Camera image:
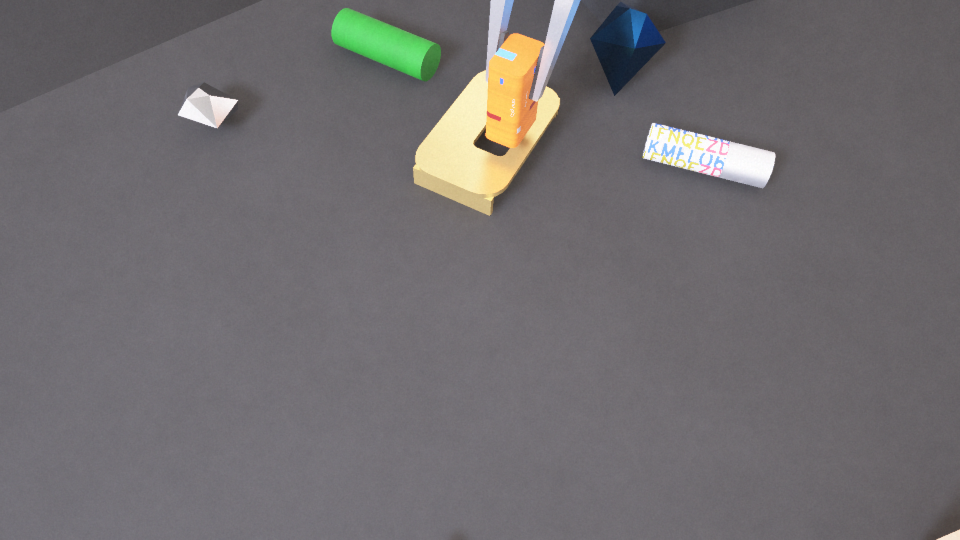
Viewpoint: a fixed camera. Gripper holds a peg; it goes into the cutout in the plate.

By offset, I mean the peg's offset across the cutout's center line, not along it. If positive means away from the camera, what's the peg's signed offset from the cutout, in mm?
-2.3 mm
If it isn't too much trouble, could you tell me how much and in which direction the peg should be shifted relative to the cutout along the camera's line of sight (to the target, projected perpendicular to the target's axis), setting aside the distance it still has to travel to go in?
2.3 mm away from the camera
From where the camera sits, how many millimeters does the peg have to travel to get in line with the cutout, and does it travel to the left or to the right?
6.6 mm, to the left
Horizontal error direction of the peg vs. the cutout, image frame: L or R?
R
